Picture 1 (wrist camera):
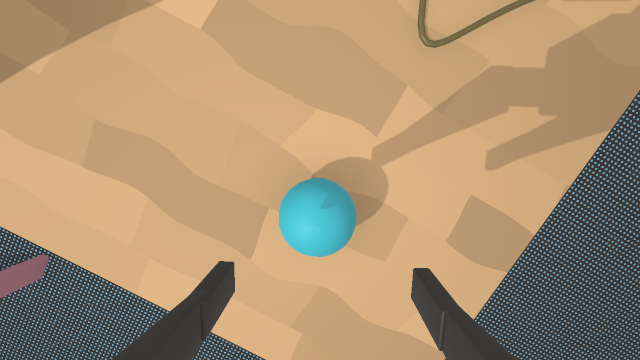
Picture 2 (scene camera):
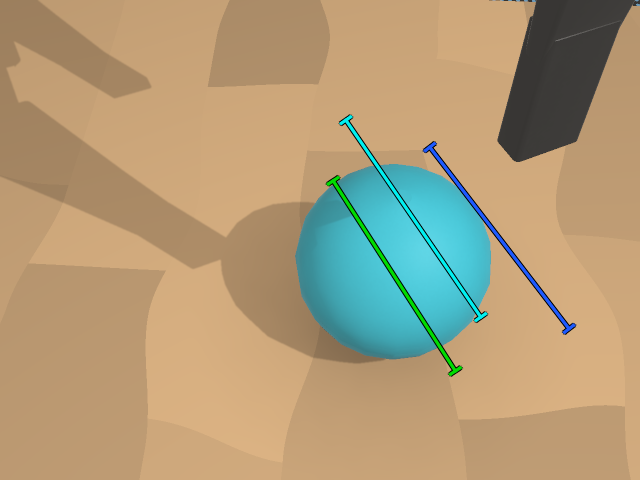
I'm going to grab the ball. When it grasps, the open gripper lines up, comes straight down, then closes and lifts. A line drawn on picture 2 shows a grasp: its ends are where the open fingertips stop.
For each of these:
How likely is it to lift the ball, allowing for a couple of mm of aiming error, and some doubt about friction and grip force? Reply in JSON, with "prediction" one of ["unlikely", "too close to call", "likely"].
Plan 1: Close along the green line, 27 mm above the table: {"prediction": "likely"}
